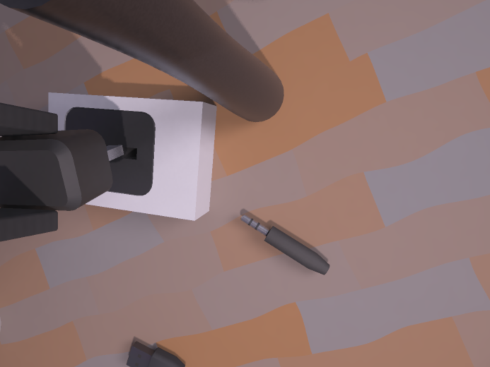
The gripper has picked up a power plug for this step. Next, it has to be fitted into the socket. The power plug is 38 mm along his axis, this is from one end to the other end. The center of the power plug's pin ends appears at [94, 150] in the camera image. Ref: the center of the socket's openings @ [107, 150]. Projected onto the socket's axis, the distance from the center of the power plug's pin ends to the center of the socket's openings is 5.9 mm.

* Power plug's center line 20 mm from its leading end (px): [59, 163]
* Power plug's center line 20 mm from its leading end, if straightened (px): [59, 152]

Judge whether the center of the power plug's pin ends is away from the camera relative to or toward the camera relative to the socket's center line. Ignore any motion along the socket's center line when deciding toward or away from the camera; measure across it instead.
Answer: Away

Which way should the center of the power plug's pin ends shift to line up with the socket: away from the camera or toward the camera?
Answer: Toward

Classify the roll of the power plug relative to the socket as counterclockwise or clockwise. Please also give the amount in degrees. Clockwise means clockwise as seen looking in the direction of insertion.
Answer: Counterclockwise, 7°

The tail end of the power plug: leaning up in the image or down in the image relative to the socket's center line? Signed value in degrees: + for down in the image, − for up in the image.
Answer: 12

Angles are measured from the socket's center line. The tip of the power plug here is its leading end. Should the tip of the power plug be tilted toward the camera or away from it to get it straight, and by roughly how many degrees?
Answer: Away from the camera, 2°

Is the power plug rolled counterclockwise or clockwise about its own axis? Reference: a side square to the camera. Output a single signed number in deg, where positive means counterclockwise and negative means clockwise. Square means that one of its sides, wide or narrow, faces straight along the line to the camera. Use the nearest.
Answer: -16
